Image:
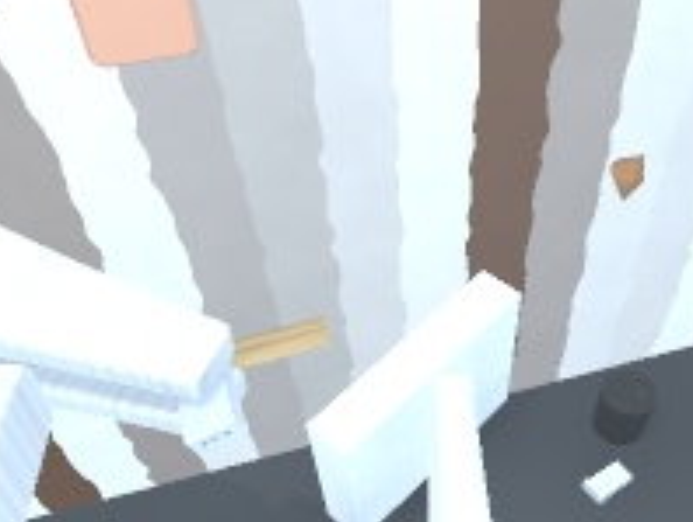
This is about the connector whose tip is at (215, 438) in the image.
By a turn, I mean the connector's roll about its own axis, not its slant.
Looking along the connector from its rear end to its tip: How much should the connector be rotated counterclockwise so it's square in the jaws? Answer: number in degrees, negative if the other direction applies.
+18
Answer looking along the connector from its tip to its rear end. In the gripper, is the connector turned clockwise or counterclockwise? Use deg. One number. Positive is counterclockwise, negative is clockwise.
+18
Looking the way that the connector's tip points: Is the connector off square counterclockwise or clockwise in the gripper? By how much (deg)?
18° clockwise
